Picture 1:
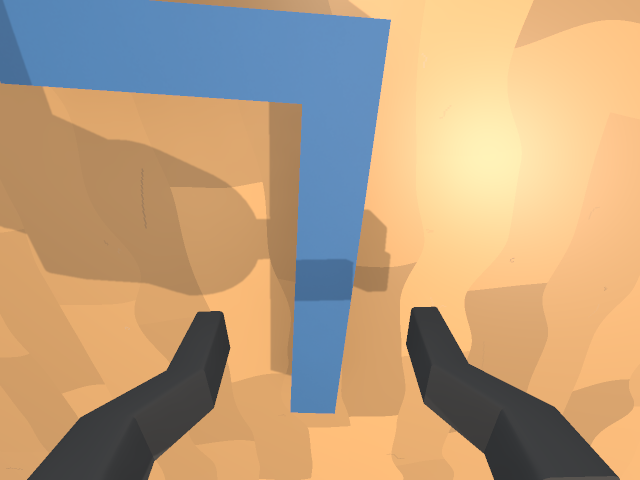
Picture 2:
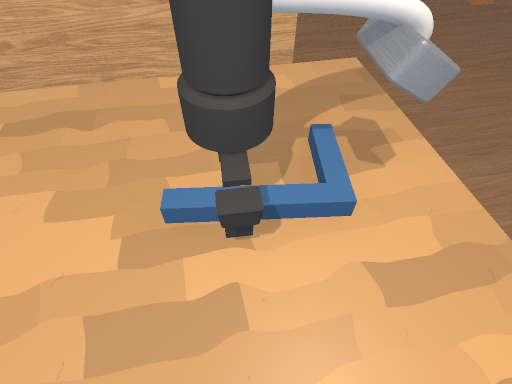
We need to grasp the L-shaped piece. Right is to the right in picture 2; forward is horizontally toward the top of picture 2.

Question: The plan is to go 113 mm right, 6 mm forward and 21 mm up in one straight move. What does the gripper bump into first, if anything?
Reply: Nothing
